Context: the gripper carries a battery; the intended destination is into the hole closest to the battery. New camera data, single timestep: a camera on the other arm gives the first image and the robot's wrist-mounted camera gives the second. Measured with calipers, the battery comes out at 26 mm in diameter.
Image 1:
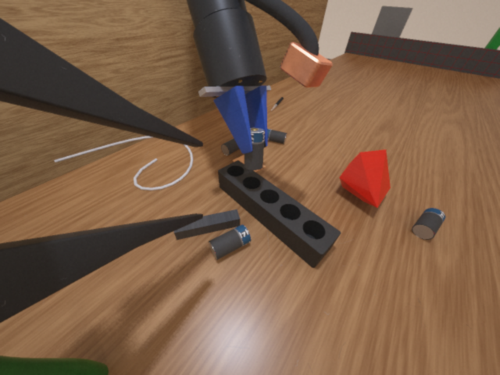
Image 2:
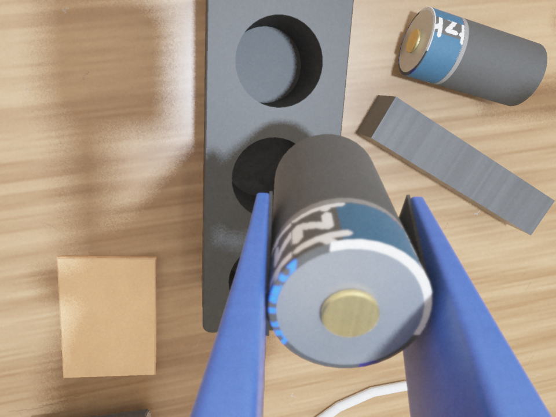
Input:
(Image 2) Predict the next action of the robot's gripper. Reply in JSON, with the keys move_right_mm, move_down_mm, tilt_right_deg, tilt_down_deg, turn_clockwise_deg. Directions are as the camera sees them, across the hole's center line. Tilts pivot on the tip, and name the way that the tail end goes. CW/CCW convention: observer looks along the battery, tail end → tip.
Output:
{"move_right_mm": -7.1, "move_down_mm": 7.5, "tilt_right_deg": 10, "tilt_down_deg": -11, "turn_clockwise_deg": 0}
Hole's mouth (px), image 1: [251, 182]
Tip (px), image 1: [253, 166]
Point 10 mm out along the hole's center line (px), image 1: [251, 177]
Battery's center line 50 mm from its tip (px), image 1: [254, 129]
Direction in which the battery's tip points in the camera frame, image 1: [-0.02, 0.88, 0.48]
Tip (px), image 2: [324, 182]
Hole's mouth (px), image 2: [273, 178]
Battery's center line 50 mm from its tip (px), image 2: [349, 311]
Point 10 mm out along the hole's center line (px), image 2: [278, 185]
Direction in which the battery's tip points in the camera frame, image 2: [0.01, -0.46, 0.89]
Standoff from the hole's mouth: 40 mm
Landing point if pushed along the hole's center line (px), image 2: [293, 156]
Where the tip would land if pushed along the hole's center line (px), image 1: [252, 187]
